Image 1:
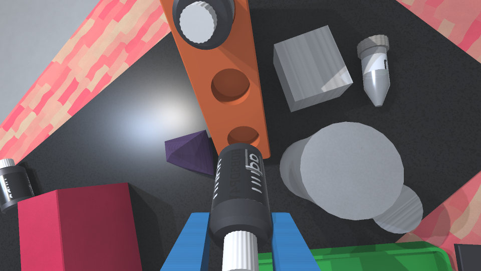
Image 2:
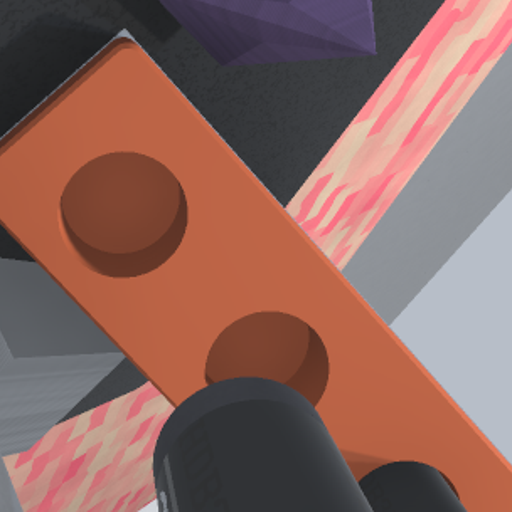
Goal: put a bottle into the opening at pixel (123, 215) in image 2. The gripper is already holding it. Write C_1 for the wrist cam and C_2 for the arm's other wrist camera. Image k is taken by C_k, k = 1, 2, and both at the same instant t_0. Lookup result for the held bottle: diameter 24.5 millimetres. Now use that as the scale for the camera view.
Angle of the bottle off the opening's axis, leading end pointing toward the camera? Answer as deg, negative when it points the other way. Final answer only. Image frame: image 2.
3

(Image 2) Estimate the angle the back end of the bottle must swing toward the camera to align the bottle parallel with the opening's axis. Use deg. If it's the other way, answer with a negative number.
3

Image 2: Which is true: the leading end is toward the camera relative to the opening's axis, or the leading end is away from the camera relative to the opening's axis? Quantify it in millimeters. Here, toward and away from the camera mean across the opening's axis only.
Away, 21.7 mm

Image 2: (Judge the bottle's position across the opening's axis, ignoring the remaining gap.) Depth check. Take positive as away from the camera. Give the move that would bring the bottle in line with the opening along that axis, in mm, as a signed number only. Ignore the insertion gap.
-21.7

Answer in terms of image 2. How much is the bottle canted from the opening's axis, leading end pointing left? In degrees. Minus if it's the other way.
1

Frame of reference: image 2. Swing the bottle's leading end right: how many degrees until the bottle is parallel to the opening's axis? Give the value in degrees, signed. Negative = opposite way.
1

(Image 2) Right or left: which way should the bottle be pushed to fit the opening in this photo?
It should be pushed to the left.

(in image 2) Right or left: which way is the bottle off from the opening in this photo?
It's off to the right.
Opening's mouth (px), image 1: (243, 139)
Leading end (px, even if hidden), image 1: (240, 157)
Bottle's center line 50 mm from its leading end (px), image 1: (240, 252)
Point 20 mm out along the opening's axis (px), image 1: (244, 156)
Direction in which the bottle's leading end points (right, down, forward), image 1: [0.00, -0.58, 0.82]
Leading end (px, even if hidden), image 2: (238, 449)
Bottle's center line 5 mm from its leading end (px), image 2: (247, 476)
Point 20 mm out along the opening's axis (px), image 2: (128, 252)
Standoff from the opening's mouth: 44.8 mm
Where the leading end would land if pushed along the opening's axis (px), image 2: (191, 303)
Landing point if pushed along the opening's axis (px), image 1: (240, 114)

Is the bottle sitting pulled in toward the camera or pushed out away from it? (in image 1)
Pulled in toward the camera, 23.5 mm.
